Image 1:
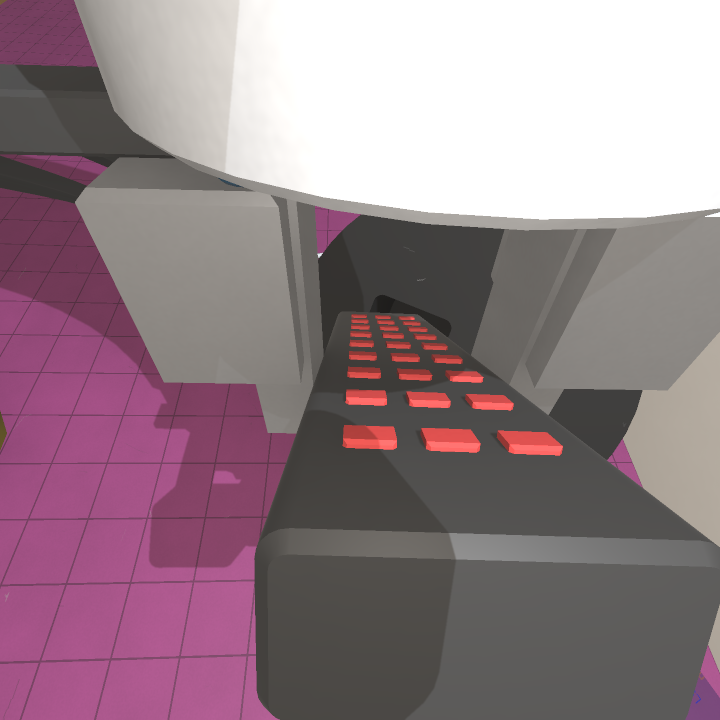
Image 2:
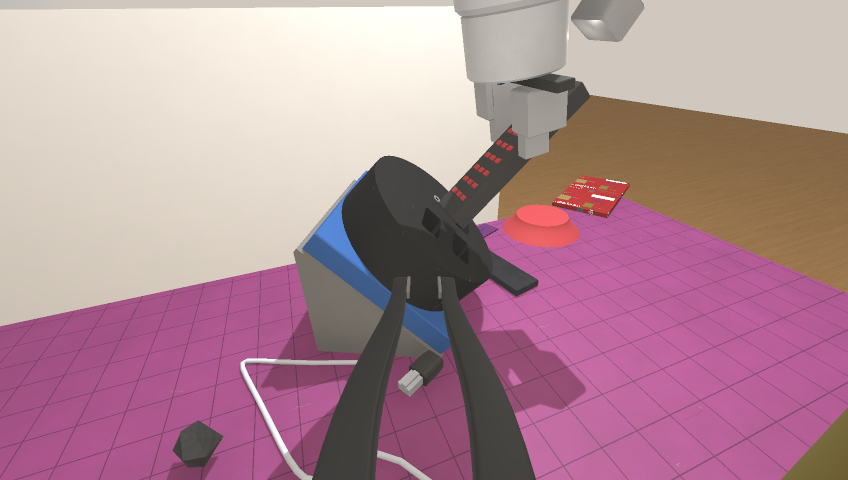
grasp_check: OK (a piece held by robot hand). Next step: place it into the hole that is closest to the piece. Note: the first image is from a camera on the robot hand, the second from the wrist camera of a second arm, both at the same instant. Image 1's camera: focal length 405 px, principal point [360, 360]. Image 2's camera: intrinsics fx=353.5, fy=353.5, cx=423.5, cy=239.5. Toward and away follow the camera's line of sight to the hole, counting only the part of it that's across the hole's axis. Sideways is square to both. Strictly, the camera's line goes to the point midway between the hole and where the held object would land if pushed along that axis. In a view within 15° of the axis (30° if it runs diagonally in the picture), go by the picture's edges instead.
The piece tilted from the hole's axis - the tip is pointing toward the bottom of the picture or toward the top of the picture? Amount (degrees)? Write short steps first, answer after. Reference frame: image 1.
Tip at [378, 332]
50 mm back along its center line: [389, 364]
If it were straight, that would be at [334, 341]
The difference has a component of 22.3 px toward the bottom of the picture
At about 3.93 px/mm, that's 22.3 / 3.93 = 5.7 mm
Its back end leans asin(5.7 / 50) = 7° that way, so its tip points toward the top of the picture
So: Up, 7 deg
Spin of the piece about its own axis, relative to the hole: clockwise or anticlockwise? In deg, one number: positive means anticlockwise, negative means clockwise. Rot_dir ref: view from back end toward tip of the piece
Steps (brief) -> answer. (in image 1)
Across its tip, its midline runs from [340, 331] to [417, 334]
Matched to the hole, that would run from [342, 319] to [414, 346]
So it's rolled about 18° anticlockwise
So: +18
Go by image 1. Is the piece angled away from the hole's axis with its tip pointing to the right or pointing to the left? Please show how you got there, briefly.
Tip at [378, 332]
50 mm back along its center line: [389, 364]
If it were straight, that would be at [334, 341]
The difference has a component of 52.8 px to the right
At about 3.81 px/mm, that's 52.8 / 3.81 = 13.9 mm
Its back end leans asin(13.9 / 50) = 16° that way, so its tip points to the left
So: Left
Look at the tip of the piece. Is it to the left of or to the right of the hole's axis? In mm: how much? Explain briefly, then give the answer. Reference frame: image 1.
Tip at [378, 332], hole at [406, 328]
Gap along the axis ≈ 17.0 mm
Pushed straight in, it lands at [387, 331]
Its miss has a component of 18.5 px to the left
Scale that way ≈ 2.41 px/mm
Offset = 18.5 / 2.41 = 7.7 mm
So: Left, 7.7 mm
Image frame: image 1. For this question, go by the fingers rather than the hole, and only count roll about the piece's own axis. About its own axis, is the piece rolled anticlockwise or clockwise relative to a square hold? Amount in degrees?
Clockwise, 1 deg
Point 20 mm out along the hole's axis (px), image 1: [397, 329]
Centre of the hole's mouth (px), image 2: [432, 222]
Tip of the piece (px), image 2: [449, 215]
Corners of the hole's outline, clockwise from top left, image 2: [426, 206], [441, 220], [438, 239], [421, 224]
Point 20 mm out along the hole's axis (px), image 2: [449, 206]
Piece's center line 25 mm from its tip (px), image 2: [472, 192]
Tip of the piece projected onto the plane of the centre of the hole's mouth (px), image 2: [434, 229]
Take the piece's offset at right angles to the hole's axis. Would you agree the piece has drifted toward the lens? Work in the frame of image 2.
Yes
